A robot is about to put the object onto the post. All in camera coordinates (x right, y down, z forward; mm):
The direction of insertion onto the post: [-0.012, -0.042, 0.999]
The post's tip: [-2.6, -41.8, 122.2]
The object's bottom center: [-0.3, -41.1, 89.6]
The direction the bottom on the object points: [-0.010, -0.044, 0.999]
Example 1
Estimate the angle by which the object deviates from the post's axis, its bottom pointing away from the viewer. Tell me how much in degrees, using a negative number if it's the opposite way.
0

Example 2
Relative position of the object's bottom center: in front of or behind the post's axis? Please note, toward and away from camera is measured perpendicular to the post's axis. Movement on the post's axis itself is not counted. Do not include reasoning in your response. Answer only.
behind

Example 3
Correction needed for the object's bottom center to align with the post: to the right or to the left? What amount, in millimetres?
1.9 mm left
